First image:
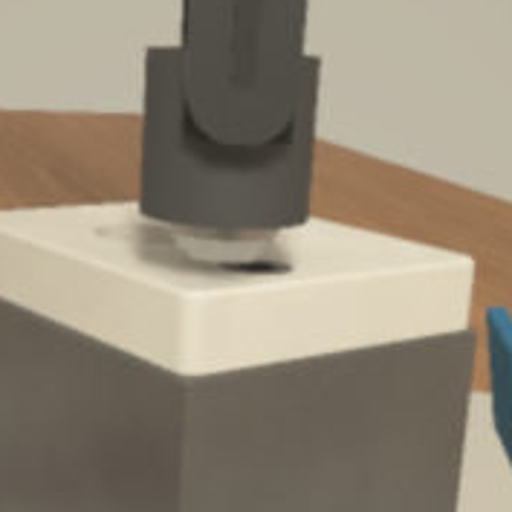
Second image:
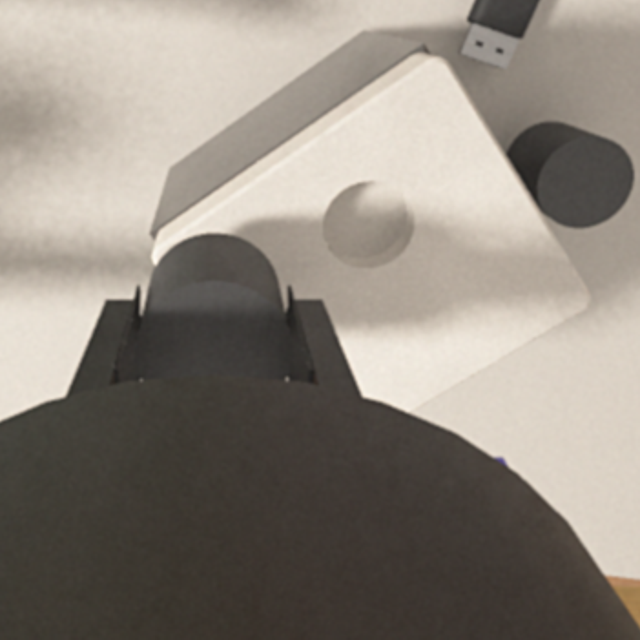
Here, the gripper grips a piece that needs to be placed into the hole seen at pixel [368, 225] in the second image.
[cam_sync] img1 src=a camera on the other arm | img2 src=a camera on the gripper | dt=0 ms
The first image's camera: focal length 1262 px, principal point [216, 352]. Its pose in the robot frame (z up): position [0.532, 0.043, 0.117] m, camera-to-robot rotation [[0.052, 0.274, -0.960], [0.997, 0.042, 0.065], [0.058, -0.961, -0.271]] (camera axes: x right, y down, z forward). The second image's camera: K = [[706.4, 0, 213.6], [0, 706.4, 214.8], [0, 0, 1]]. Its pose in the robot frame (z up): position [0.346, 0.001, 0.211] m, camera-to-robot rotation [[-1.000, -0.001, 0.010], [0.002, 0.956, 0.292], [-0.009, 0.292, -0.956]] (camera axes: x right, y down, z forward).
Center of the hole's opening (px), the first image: [146, 233]
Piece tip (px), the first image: [221, 254]
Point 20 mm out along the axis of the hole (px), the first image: [152, 116]
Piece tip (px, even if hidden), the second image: [214, 283]
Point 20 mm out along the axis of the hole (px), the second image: [391, 261]
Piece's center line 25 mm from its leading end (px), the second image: [214, 341]
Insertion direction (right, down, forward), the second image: [0.01, -0.29, 0.96]
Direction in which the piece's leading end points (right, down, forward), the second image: [0.00, -0.29, 0.96]
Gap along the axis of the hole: 3.0 mm
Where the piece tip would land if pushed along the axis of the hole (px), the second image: [214, 277]
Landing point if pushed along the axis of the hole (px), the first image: [220, 274]
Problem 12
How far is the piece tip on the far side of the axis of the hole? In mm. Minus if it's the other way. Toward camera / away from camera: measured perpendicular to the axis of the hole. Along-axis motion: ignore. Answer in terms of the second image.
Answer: 2.2
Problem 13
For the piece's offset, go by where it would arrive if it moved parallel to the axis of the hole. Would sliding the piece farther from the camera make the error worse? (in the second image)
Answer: Yes
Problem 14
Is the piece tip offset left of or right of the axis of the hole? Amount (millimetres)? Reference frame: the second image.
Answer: Left, 32.4 mm
